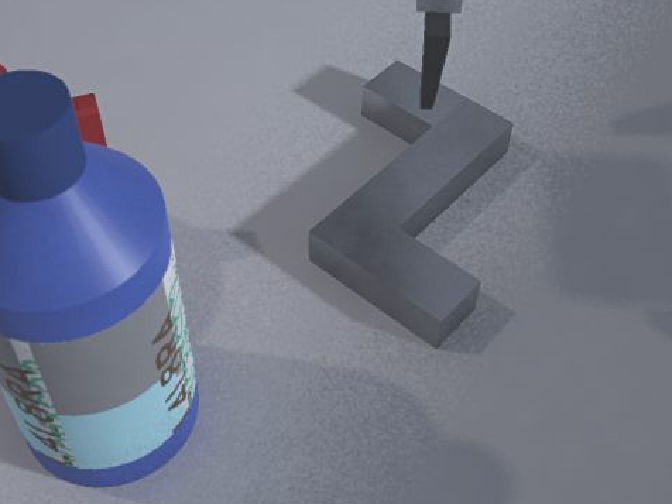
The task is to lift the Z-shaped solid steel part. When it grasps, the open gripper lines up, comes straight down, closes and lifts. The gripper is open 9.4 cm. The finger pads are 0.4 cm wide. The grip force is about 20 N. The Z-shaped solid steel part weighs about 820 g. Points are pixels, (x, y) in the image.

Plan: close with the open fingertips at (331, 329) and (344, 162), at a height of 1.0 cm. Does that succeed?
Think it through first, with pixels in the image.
Way in: clear.
The fingers overlap it by 1.0 cm from their tips.
They meet a corner or a slope.
That's too steep for friction to hold.
Answer: No
